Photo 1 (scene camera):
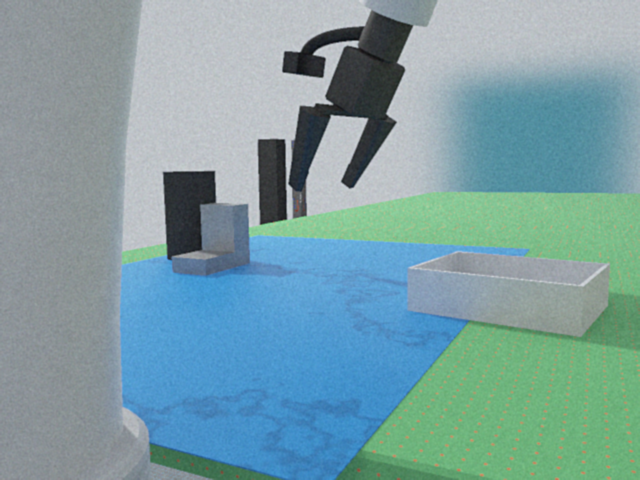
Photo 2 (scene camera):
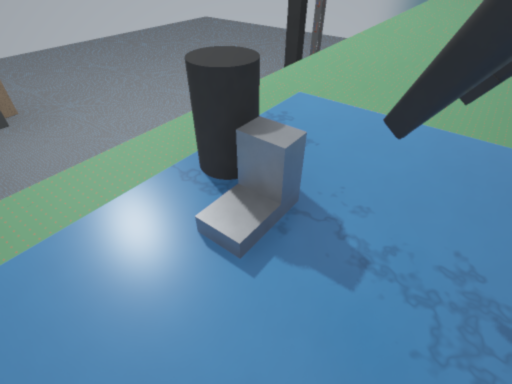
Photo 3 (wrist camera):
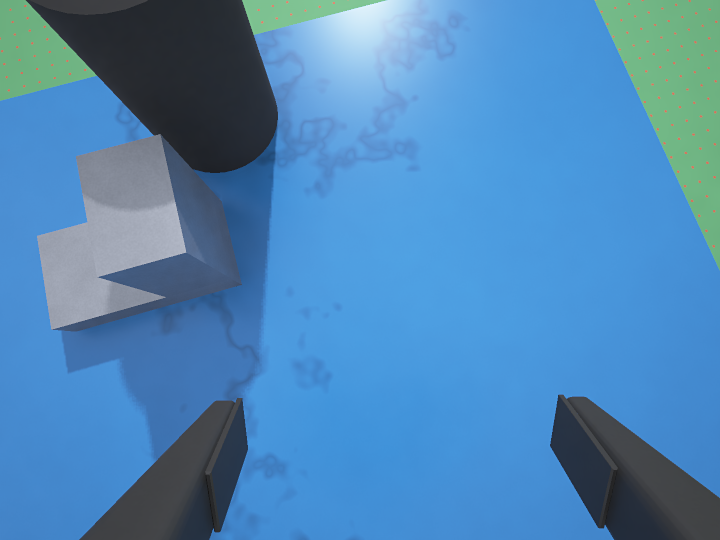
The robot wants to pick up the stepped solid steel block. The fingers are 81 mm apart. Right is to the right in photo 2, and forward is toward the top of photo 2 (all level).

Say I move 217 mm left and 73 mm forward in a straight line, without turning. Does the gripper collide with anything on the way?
Yes.
